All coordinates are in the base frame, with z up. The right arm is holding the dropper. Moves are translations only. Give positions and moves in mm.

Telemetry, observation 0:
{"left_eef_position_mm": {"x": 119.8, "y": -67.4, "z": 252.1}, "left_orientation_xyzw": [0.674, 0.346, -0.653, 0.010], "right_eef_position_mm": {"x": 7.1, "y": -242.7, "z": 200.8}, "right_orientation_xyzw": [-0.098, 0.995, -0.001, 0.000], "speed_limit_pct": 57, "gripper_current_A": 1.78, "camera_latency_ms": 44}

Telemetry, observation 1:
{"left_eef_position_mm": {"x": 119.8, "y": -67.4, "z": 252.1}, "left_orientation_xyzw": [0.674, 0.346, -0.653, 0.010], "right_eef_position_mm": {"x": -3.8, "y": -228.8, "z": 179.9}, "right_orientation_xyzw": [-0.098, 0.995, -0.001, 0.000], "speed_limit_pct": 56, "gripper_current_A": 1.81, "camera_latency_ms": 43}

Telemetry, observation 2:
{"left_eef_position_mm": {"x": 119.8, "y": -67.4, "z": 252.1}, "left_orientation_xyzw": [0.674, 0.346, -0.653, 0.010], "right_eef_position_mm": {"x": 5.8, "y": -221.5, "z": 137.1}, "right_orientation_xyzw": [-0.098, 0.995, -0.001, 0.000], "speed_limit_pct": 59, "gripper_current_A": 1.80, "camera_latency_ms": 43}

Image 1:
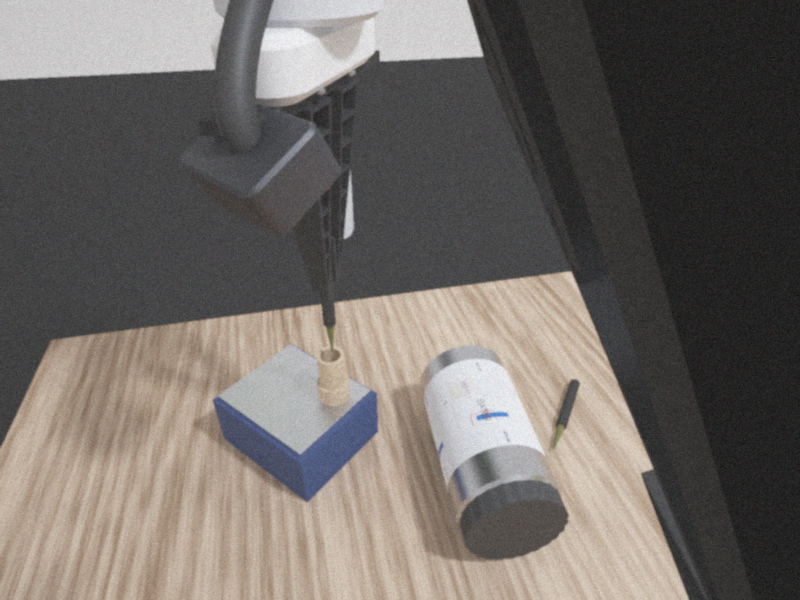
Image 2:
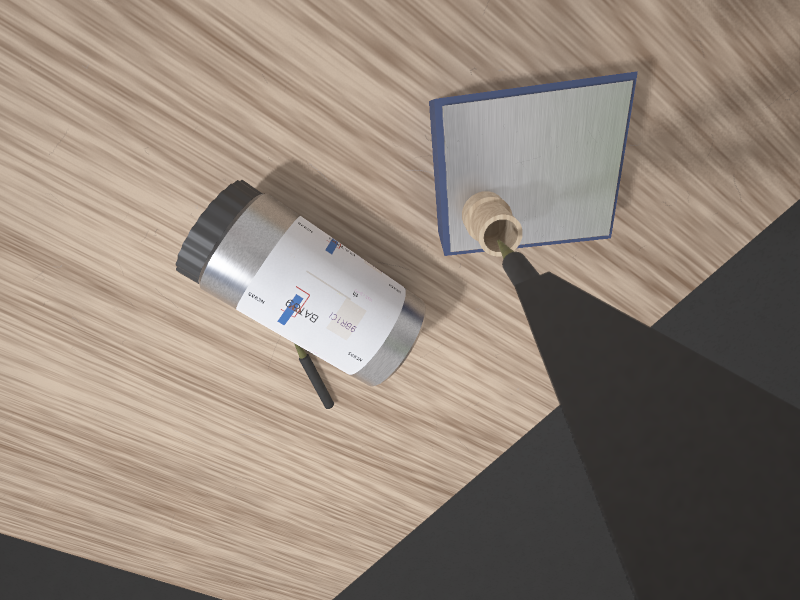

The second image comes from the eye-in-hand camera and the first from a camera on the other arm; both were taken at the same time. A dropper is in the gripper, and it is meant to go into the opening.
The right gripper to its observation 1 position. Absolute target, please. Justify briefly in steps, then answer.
Now at {"x": 5.8, "y": -221.5, "z": 137.1}
Move by {"x": -9.6, "y": -7.3, "z": 42.8}
x: 5.8 - 9.6 = -3.8
y: -221.5 - 7.3 = -228.8
z: 137.1 + 42.8 = 179.9
So: {"x": -3.8, "y": -228.8, "z": 179.9}

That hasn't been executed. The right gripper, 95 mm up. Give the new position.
{"x": 5.8, "y": -221.5, "z": 232.1}

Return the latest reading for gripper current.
1.80 A
